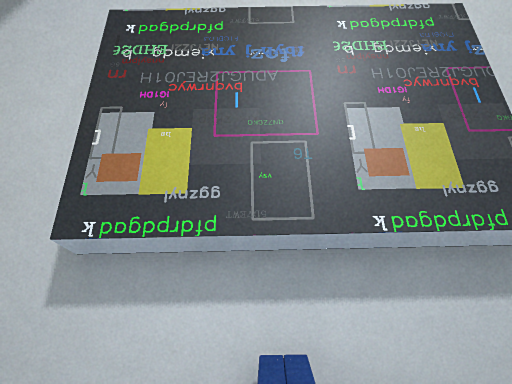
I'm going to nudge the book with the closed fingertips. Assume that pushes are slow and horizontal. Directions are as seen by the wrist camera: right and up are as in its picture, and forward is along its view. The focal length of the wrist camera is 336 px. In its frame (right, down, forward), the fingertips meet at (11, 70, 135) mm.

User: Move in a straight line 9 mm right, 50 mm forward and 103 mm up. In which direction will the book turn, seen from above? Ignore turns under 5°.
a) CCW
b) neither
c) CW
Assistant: b
